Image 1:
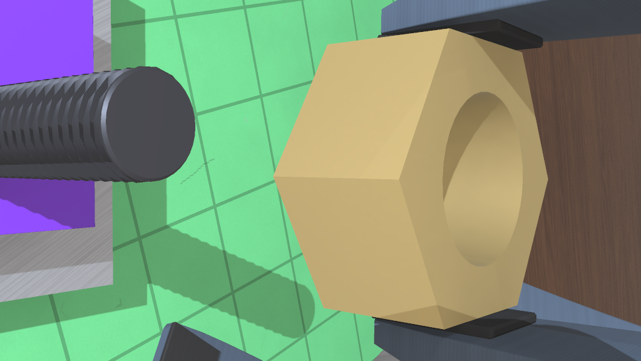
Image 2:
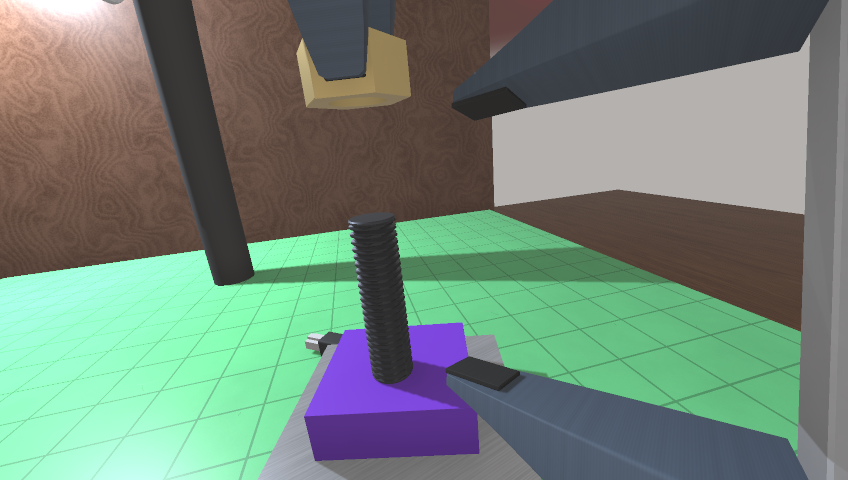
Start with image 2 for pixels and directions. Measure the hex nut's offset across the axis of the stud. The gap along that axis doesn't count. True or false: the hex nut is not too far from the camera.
True
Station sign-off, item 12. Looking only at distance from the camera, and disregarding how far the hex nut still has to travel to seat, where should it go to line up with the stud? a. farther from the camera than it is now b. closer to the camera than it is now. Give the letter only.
a
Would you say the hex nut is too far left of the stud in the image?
No
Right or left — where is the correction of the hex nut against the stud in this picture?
Left
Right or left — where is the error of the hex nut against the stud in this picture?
Right
